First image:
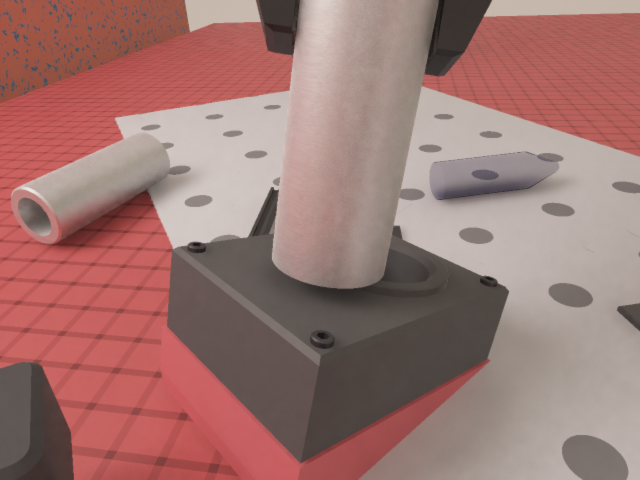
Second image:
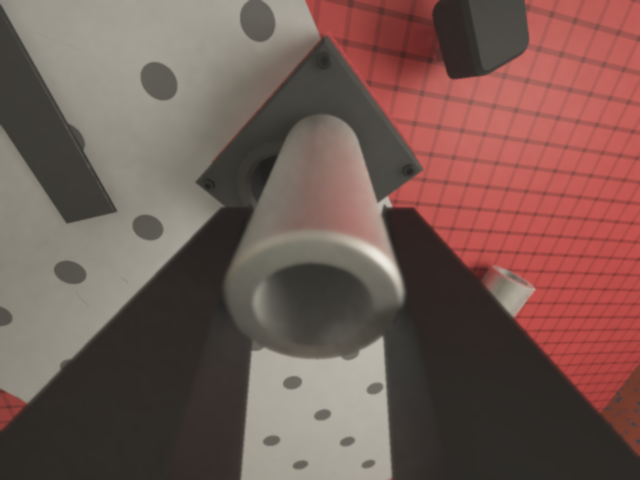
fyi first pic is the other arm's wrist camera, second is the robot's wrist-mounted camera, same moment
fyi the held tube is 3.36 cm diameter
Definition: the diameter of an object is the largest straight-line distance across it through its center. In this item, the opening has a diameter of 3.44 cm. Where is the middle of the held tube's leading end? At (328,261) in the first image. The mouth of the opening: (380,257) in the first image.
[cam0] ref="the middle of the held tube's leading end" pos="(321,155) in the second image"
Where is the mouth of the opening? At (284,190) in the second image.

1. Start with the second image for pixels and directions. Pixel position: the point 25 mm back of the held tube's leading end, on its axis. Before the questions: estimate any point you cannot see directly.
(320,176)
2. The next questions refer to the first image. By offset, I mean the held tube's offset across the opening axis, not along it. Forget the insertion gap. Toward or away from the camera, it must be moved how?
Away from the camera
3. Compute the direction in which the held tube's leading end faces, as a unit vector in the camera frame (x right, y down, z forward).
[-0.13, 0.92, 0.36]
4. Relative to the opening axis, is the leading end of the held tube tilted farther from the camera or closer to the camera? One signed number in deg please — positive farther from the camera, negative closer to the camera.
2
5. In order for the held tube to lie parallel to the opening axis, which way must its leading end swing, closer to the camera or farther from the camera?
closer
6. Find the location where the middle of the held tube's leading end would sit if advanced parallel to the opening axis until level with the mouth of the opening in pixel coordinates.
(326,272)
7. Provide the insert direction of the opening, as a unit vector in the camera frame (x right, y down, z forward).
[-0.16, 0.93, 0.34]
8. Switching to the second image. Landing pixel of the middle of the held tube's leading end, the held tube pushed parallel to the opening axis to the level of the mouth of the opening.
(322,152)
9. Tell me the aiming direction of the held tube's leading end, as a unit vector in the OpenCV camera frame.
[0.00, -0.57, 0.82]
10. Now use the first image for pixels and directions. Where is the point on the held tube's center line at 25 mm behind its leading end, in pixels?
(340,180)
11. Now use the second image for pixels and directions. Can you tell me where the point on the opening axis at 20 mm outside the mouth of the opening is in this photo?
(277,211)
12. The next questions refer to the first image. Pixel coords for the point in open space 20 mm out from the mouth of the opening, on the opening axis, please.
(392,201)
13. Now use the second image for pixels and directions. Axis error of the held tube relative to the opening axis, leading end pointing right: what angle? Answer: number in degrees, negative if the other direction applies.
-1
